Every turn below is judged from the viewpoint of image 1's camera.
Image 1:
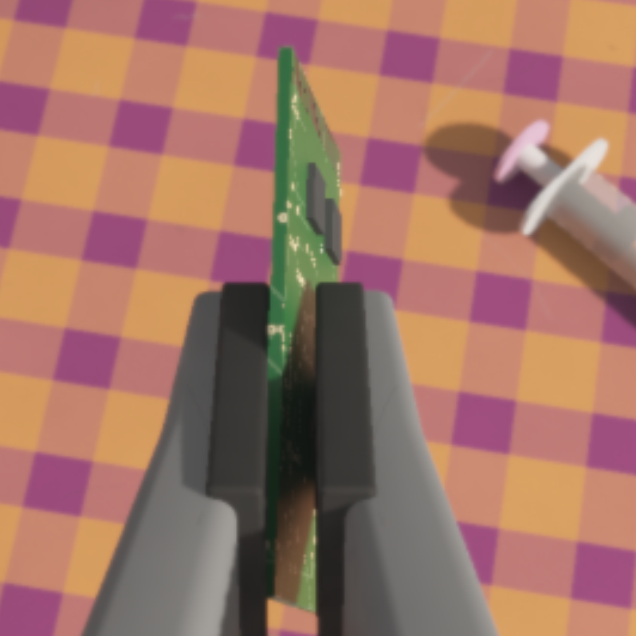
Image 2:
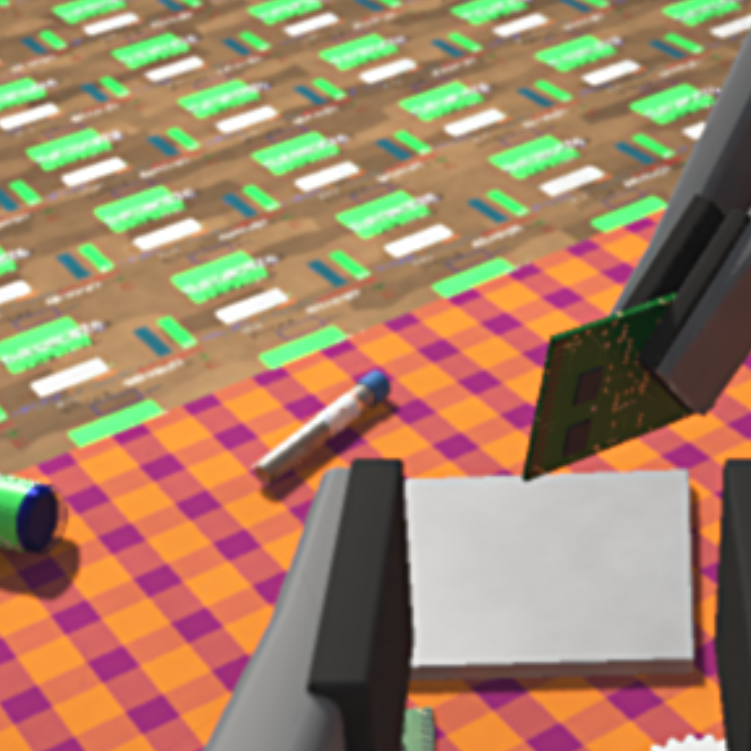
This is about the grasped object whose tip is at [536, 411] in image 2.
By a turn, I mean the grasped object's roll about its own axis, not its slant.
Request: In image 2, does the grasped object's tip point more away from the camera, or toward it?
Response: Toward
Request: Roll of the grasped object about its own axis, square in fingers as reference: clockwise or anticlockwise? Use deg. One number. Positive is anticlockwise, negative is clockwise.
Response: +10
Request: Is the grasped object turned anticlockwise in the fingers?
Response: Yes
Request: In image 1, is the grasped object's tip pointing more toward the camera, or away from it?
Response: Away
